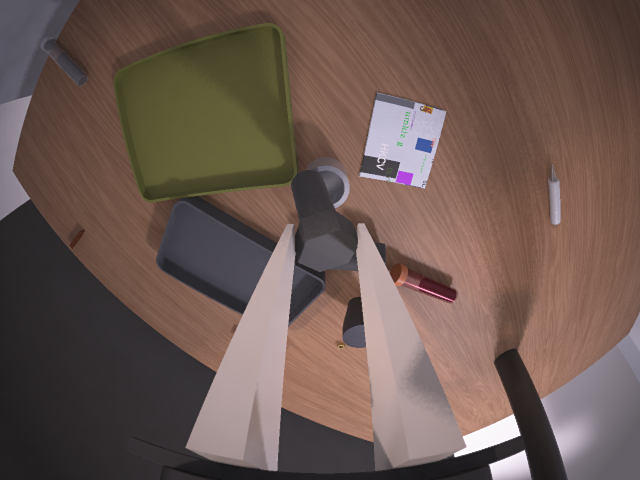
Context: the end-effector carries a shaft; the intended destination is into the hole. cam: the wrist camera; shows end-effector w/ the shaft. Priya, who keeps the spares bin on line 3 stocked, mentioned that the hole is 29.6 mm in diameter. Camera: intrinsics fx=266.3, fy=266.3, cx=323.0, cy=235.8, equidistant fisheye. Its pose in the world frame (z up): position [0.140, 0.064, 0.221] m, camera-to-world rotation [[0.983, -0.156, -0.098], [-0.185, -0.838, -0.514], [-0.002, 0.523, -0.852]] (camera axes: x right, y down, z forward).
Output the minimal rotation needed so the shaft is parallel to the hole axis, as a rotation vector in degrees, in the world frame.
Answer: [-19, -10, 0]

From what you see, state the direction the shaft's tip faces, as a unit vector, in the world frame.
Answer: [-0.18, 0.32, -0.93]

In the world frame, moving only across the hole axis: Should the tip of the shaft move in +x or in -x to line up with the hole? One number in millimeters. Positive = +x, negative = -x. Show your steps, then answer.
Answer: Move right ≈ 14.6 mm, along [0.96, -0.26, 0.00]
Move away from the camera ≈ 6.2 mm, along [-0.26, -0.96, 0.00]
x: 14.6 × 0.96 + 6.2 × -0.26 = 12.4 mm
Final answer: 12.4

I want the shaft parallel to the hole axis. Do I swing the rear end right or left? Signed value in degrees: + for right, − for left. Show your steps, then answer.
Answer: Tip at (306, 182)
50 mm back along its center line: (321, 229)
If it were straight, that would be at (301, 211)
The difference has a component of 21.1 px right
At about 1.67 px/mm, that's 21.1 / 1.67 = 12.6 mm
Its rear end leans asin(12.6 / 50) = 15° that way, so its tip points left
Final answer: -15

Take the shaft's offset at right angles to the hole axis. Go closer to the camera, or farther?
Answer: Farther.

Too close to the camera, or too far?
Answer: Too close.

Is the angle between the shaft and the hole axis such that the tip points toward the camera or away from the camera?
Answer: toward

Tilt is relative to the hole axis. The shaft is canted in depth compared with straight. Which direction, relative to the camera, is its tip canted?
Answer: Toward the camera

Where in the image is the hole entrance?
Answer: (325, 188)

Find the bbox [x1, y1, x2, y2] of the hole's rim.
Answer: [306, 170, 344, 205]

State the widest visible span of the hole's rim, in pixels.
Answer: 38

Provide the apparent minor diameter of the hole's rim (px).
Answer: 35

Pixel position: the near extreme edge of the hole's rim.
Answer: (327, 170)

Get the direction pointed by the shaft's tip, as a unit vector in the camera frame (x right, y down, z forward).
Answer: [-0.23, -0.73, 0.65]

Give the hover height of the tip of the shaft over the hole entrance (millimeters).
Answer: 5.7

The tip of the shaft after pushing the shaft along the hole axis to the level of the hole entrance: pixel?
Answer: (307, 179)
